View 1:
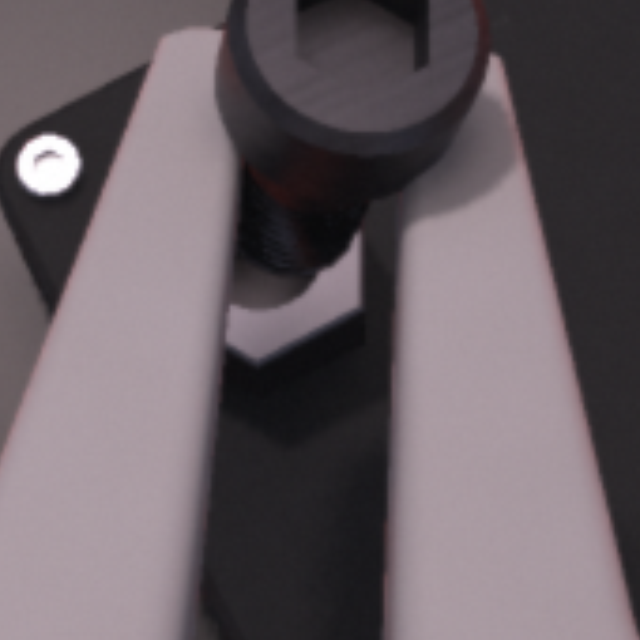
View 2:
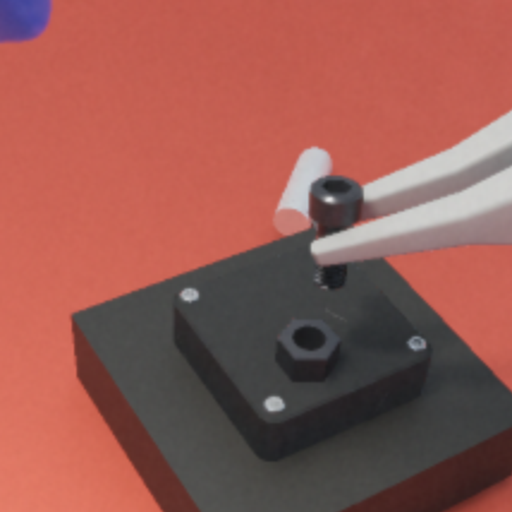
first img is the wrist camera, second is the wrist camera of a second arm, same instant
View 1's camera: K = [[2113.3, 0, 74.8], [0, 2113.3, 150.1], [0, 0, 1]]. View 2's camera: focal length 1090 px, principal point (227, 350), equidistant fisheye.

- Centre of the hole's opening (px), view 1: (259, 248)
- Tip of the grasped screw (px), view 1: (289, 215)
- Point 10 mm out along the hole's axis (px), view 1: (254, 207)
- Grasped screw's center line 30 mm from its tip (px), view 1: (356, 40)
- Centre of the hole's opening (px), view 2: (309, 338)
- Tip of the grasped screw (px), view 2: (329, 281)
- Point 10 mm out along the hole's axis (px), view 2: (311, 314)
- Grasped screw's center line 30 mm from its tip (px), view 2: (336, 193)
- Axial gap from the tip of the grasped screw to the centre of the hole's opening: 20.9 mm
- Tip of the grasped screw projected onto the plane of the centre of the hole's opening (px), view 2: (323, 331)
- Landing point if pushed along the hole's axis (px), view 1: (295, 301)

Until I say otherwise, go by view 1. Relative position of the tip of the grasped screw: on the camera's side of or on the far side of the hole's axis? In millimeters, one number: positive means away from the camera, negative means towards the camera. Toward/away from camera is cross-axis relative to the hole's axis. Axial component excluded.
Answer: -4.8

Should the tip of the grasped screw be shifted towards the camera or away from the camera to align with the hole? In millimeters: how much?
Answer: Away, 4.8 mm

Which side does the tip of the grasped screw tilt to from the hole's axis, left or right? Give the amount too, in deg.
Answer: Left, 9°

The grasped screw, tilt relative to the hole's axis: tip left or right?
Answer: Left

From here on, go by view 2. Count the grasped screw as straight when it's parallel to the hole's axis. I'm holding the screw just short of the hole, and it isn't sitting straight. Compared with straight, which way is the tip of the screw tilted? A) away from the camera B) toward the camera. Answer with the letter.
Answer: B

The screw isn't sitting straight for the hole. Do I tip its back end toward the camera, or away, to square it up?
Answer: Toward
